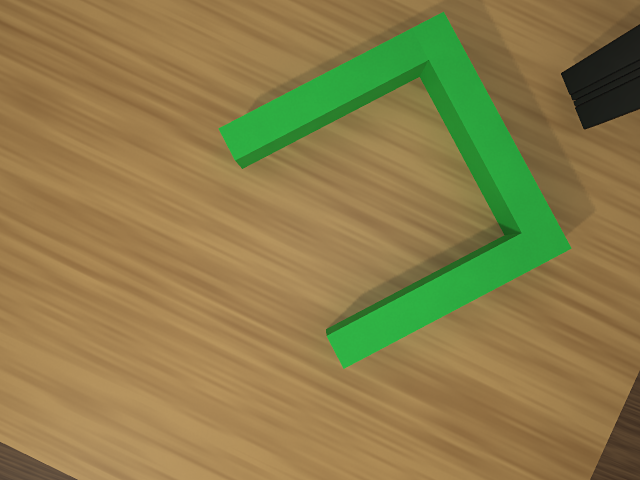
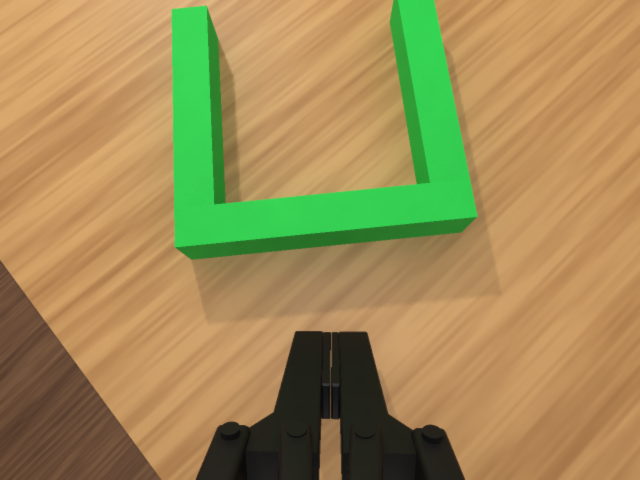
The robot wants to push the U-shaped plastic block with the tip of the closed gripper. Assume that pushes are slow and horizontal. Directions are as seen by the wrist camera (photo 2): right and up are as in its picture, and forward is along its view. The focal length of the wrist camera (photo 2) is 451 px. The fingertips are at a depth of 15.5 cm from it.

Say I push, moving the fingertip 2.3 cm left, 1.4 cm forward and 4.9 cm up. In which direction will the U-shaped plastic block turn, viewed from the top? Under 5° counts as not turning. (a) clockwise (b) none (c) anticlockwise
a

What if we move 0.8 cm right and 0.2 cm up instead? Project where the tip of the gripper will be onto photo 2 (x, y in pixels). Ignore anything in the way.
(355, 342)

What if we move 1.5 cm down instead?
(332, 390)

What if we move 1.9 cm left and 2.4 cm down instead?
(277, 416)
